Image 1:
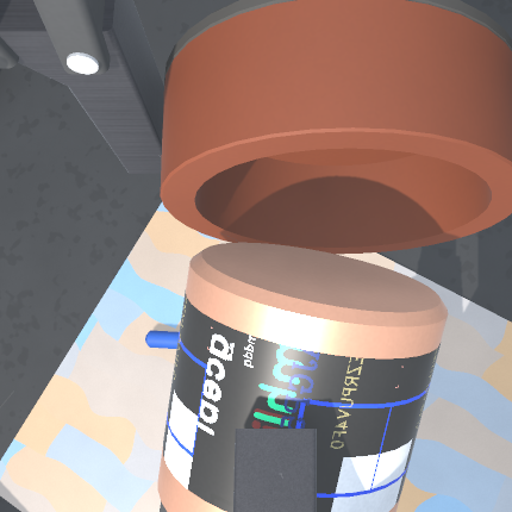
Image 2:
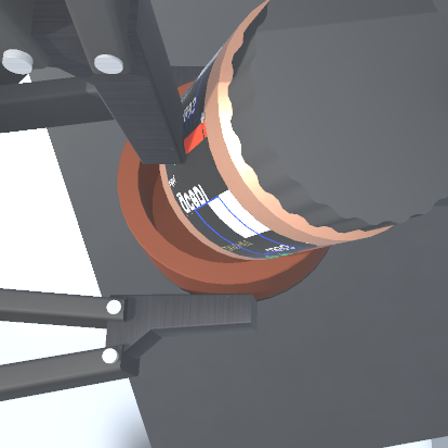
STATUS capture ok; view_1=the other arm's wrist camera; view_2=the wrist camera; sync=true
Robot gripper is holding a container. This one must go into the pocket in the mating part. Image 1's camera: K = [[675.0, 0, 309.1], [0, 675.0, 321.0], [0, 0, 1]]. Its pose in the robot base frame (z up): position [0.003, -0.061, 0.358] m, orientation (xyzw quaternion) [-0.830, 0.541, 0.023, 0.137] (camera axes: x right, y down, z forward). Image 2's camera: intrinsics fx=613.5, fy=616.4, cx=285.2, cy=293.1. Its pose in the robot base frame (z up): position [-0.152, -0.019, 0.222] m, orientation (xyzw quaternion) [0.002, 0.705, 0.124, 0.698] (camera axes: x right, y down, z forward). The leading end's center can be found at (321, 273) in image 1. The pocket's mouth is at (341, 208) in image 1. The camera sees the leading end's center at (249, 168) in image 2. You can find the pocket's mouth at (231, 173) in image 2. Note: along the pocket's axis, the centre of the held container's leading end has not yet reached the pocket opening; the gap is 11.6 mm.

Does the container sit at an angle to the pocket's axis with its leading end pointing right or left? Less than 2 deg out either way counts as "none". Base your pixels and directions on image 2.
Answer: left
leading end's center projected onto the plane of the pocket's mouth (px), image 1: (321, 218)
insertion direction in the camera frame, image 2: [0.01, 0.25, 0.97]
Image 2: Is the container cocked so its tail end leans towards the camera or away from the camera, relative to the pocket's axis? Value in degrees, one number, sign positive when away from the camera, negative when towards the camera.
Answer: -17
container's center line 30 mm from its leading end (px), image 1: (294, 406)
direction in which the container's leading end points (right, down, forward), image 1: [0.19, -0.94, -0.28]
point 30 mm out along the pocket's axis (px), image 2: (220, 122)
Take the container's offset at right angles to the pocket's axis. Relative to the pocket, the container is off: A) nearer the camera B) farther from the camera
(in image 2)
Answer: A
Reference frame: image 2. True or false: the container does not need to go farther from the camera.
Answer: False
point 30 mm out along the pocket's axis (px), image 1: (342, 359)
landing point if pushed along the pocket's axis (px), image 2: (251, 185)
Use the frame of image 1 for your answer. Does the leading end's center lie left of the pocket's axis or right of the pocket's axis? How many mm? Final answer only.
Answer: left, 4.1 mm
